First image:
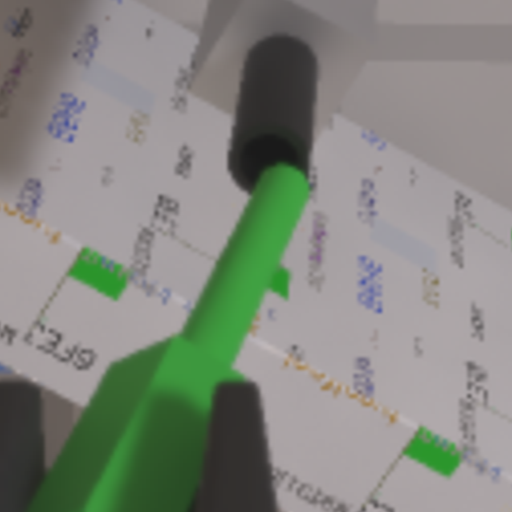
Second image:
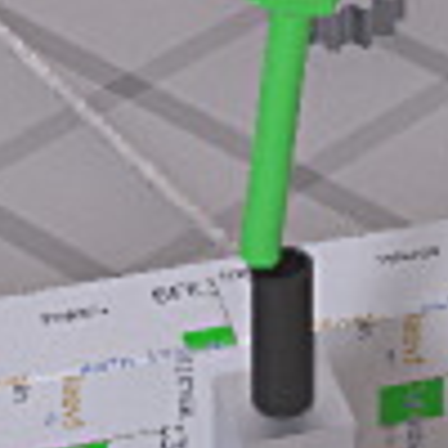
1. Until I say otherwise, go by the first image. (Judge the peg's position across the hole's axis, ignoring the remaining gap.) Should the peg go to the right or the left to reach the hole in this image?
The left

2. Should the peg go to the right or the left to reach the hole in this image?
The left

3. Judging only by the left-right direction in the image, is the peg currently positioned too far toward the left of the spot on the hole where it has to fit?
No

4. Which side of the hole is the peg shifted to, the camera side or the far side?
The far side, 2.8 mm.

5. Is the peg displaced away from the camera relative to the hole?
Yes

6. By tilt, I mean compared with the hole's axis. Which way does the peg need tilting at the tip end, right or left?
Left
